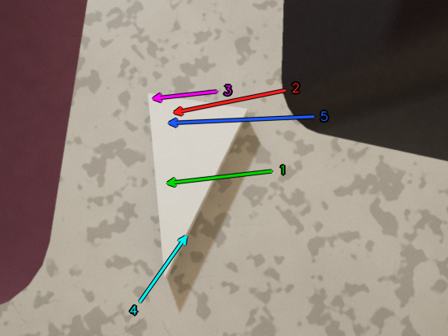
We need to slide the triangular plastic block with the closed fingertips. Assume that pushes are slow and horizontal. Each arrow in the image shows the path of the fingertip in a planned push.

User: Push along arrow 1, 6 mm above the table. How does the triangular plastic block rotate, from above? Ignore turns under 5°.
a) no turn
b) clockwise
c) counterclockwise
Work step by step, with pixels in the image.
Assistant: The push goes from (271, 171) to (168, 183).
In the image, it goes mostly left.
The center of mass is at (187, 159).
The push's line passes below the center of mass.
Pushing left, below the center of mass, turns it clockwise.
Answer: b
